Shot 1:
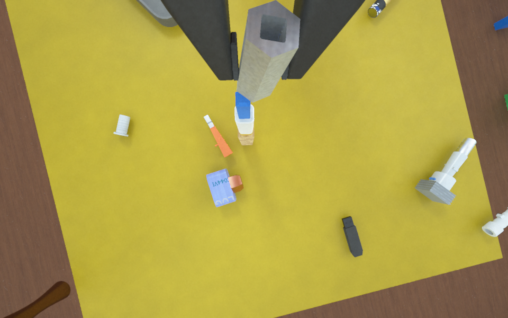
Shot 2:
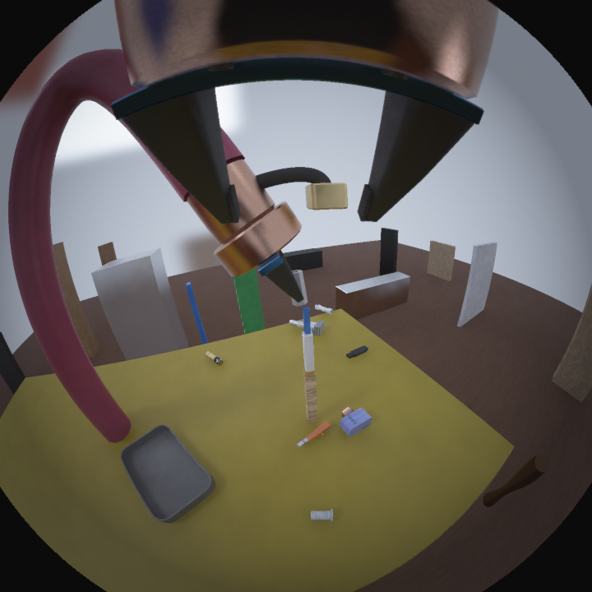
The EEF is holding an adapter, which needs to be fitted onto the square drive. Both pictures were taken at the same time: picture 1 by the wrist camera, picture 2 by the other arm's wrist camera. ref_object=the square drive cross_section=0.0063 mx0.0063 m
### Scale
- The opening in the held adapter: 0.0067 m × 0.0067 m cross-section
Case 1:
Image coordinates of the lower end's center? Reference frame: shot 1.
(254, 84)

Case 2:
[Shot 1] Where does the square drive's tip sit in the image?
(242, 98)

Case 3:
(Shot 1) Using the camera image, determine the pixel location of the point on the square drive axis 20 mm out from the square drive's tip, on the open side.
(241, 81)

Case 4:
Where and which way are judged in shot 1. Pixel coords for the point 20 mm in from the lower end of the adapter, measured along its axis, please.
(263, 57)

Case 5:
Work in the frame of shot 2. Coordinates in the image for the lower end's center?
(300, 303)

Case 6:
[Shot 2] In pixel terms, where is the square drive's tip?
(305, 307)

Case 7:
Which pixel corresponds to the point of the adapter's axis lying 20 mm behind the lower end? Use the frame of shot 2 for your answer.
(296, 285)

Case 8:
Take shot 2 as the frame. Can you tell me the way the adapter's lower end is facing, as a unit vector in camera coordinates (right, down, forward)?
[0.18, 0.94, 0.29]

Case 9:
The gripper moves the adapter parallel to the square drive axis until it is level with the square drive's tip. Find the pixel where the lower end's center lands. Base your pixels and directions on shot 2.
(300, 306)

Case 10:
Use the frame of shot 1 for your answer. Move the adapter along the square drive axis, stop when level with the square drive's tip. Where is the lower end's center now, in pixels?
(253, 86)

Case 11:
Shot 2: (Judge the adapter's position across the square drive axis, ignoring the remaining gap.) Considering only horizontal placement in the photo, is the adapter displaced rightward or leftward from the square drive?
It's displaced leftward.

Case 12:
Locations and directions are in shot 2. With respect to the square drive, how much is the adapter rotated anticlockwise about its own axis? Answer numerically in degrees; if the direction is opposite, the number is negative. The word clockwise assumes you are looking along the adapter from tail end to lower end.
-7

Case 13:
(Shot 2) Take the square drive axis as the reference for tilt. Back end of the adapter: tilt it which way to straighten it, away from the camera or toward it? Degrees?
Toward the camera, 6°

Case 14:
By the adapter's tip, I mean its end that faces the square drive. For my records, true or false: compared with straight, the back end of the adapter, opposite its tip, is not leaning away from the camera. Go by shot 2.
False

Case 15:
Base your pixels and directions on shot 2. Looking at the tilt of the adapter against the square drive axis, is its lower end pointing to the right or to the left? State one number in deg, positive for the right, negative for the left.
+6

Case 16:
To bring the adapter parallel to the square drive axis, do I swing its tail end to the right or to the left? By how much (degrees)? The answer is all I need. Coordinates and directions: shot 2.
Right, 6°

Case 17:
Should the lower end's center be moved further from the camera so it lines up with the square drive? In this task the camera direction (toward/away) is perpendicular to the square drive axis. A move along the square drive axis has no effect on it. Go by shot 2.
No
